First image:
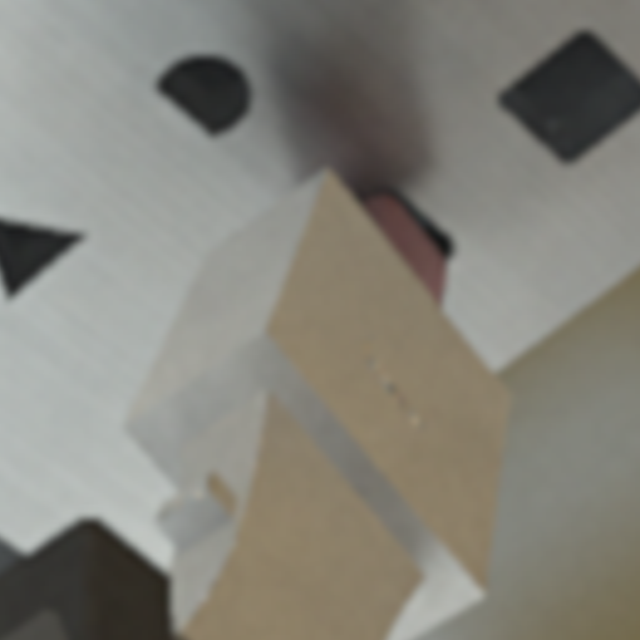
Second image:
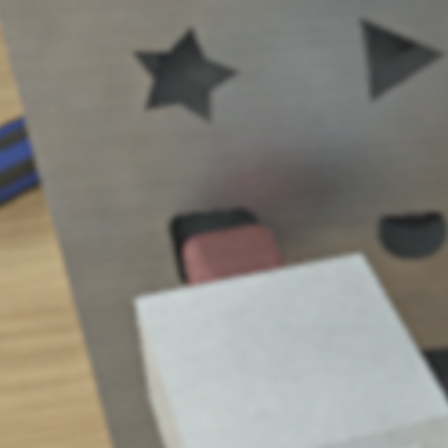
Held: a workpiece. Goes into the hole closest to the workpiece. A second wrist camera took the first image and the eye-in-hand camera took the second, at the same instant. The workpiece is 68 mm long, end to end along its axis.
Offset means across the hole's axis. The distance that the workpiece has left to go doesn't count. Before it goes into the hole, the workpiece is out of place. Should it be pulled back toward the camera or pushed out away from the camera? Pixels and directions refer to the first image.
Pushed out
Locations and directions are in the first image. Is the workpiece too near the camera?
Yes
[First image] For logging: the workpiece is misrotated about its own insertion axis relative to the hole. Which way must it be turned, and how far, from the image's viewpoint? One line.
counterclockwise 4 degrees
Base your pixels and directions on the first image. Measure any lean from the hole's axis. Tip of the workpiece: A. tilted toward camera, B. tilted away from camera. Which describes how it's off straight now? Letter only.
B
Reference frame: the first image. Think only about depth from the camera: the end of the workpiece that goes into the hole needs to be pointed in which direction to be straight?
Toward the camera
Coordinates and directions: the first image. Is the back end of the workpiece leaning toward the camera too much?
Yes
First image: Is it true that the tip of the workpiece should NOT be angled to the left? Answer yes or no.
no
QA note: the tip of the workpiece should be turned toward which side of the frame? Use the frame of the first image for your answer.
Left
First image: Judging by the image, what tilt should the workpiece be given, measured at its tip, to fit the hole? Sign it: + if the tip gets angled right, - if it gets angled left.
-10°
